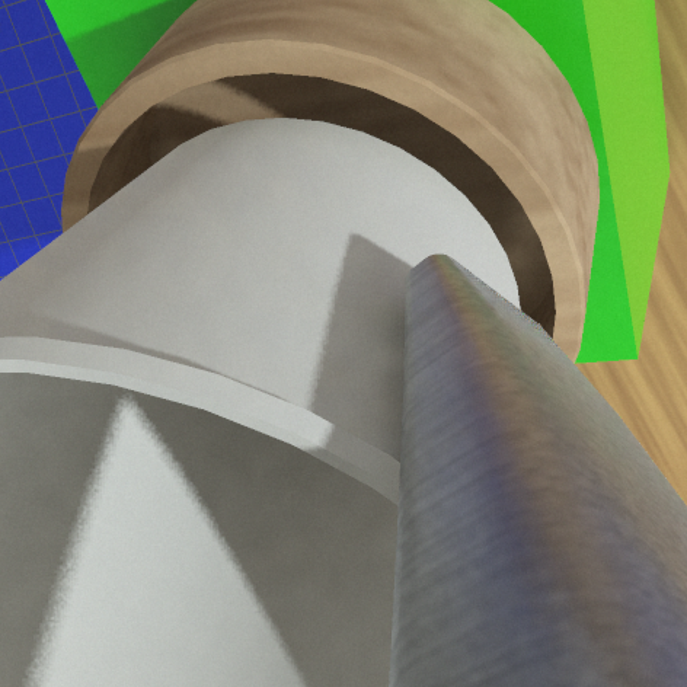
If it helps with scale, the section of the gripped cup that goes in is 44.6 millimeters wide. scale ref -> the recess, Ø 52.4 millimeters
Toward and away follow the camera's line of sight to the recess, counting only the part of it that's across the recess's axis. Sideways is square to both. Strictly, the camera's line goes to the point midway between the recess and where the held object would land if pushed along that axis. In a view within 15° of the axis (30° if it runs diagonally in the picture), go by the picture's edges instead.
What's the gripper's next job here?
It's lined up and straight, so guide it straight in.
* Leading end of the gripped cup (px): (317, 304)
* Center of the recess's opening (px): (314, 299)
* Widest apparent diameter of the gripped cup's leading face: 411 px
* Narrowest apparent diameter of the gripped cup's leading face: 308 px
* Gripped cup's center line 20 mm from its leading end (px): (262, 431)
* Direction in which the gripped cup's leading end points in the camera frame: [0.21, -0.67, 0.71]
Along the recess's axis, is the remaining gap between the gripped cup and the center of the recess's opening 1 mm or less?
Yes
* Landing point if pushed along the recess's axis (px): (318, 303)
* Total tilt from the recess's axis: 0°
